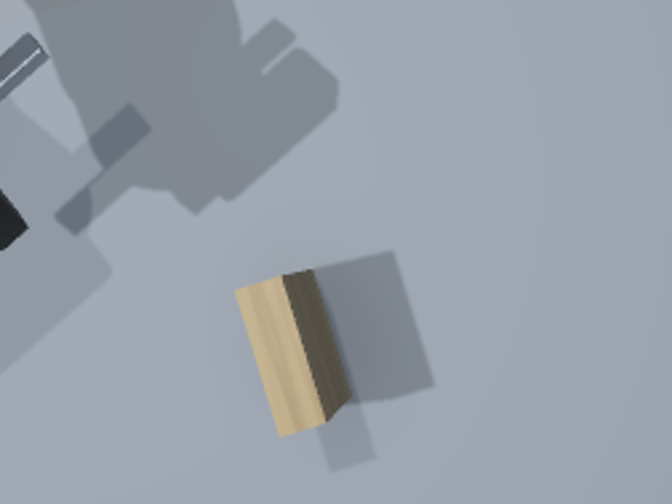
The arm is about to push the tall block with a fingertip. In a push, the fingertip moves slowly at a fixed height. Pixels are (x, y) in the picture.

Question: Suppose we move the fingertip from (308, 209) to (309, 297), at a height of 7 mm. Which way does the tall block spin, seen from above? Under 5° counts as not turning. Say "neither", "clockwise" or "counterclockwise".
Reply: neither
